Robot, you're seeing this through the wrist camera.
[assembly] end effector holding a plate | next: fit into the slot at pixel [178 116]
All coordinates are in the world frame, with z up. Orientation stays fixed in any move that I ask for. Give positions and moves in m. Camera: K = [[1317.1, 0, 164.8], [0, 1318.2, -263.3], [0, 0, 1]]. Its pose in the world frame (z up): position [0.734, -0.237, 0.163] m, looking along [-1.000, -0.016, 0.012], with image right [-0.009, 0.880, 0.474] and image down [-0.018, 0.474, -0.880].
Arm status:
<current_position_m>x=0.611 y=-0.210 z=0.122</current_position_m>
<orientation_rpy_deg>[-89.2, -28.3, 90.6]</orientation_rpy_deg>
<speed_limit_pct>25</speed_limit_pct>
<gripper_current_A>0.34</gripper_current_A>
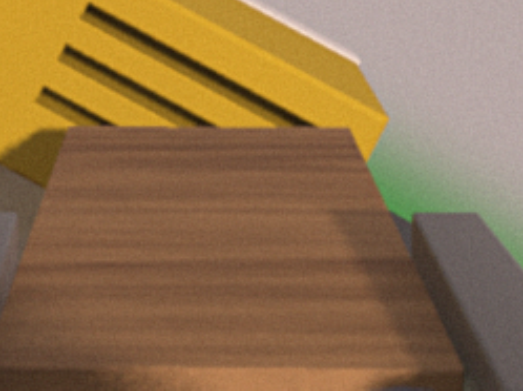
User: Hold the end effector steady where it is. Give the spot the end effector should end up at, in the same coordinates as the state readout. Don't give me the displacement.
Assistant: x=0.611 y=-0.210 z=0.122
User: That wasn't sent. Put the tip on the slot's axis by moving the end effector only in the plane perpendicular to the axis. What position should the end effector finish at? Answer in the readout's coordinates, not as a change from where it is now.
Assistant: x=0.611 y=-0.213 z=0.119
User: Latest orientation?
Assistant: [-89.2, -28.3, 90.6]
